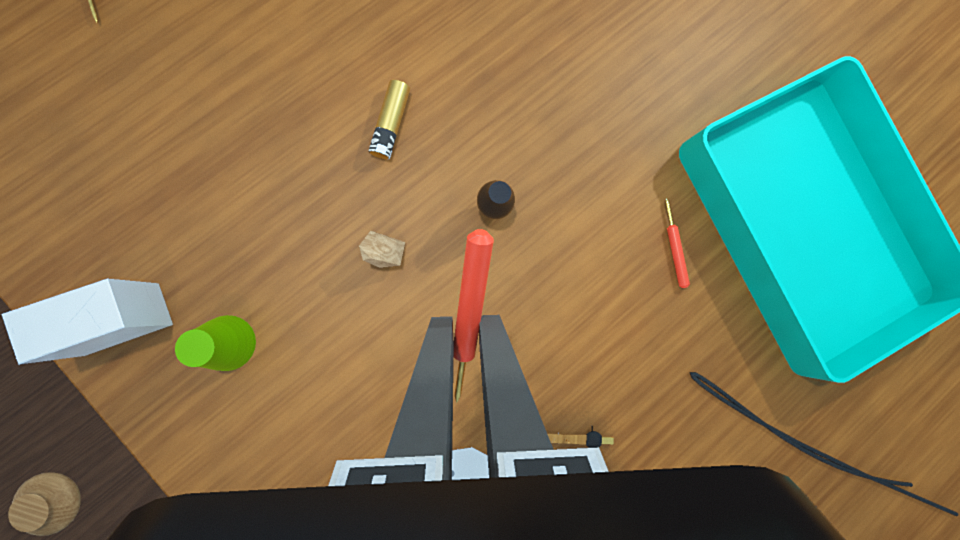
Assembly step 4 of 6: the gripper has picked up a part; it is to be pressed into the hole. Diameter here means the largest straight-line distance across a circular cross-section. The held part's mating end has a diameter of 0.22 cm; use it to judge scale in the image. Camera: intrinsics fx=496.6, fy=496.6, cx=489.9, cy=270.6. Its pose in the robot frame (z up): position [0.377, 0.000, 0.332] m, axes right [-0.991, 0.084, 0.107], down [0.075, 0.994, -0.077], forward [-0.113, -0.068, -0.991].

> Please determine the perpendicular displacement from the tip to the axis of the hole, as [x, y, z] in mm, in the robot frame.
[0.9, 3.6, 5.7]
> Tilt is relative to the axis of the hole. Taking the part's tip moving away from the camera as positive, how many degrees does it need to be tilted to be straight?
-4°
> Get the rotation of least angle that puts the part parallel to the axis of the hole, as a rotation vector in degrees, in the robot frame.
[4, 1, 2]
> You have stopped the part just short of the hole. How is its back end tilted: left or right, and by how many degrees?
Right, 2°
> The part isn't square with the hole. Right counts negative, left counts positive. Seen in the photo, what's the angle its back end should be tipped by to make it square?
2°
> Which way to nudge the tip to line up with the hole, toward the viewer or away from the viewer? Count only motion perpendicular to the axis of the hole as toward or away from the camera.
toward
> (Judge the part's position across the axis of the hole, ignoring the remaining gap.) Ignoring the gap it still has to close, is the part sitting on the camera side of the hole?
No
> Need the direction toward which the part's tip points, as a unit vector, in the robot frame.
[0.14, 0.79, -0.60]
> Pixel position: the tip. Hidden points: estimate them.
(456, 402)
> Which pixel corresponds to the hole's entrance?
(450, 473)
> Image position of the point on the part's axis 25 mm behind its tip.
(464, 344)
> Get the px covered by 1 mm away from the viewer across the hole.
2.4
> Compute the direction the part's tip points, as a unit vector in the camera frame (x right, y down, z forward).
[-0.14, 0.84, 0.52]
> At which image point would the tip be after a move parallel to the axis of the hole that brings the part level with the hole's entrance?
(451, 457)
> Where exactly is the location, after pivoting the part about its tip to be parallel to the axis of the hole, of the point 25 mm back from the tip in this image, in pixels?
(461, 341)
